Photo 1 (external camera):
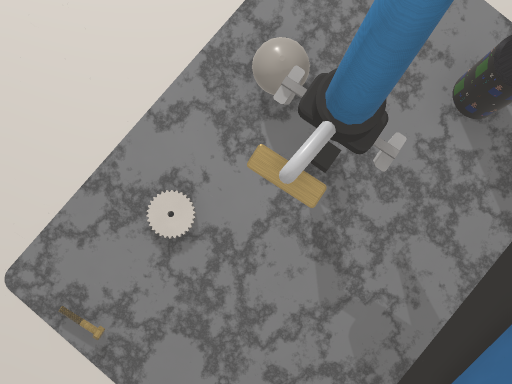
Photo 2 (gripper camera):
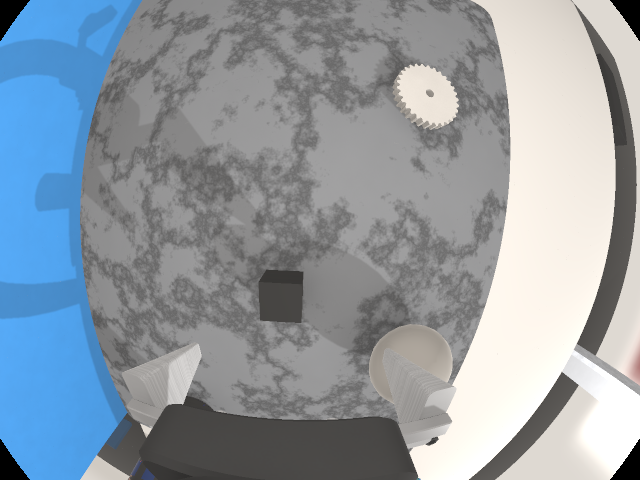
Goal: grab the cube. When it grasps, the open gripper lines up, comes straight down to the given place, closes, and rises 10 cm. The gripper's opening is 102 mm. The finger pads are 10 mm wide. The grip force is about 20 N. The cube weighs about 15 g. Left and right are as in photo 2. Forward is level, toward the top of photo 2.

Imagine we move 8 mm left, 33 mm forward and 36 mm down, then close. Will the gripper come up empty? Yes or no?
No

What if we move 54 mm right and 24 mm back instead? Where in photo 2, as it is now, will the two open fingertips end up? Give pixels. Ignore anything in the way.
(297, 387) and (454, 370)

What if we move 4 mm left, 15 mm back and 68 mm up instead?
(148, 459) and (409, 479)

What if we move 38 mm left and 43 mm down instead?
(179, 312) and (312, 321)

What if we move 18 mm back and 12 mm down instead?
(213, 361) and (374, 366)

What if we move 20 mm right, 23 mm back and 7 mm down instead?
(241, 376) and (405, 373)

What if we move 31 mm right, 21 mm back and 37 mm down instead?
(266, 347) and (405, 343)

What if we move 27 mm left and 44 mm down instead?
(192, 313) and (328, 321)
